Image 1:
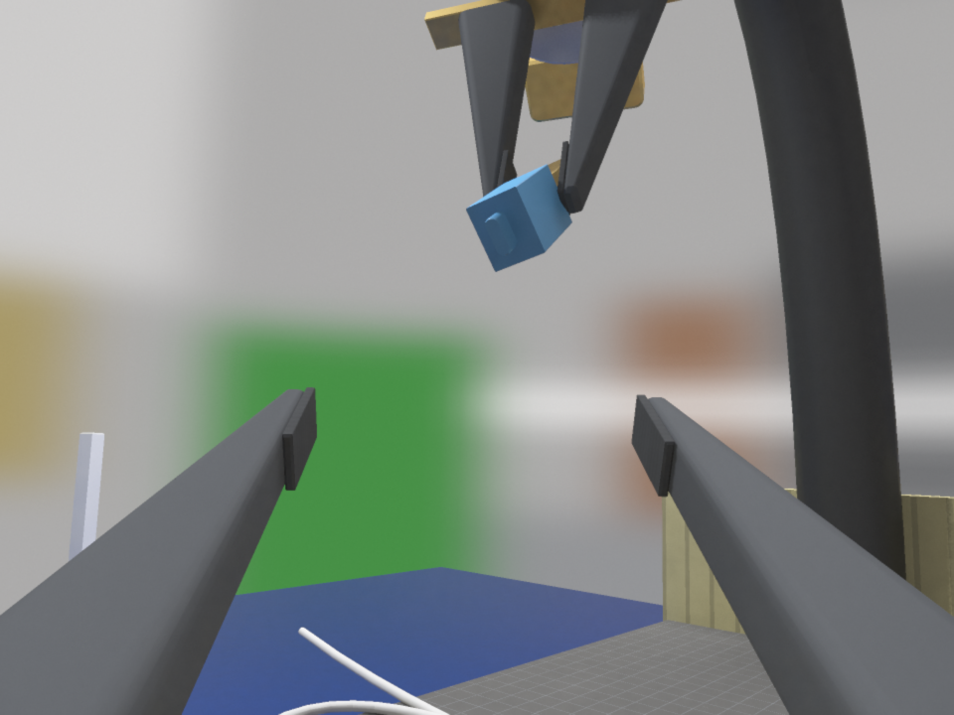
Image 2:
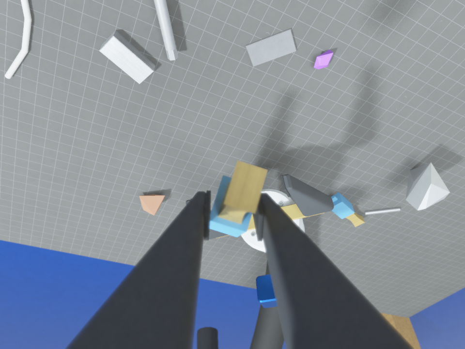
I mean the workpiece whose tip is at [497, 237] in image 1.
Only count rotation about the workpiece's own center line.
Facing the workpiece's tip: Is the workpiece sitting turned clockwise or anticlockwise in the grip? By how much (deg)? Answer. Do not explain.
anticlockwise, 16 degrees
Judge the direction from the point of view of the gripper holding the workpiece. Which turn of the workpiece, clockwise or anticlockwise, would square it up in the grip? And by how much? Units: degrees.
anticlockwise, 16 degrees
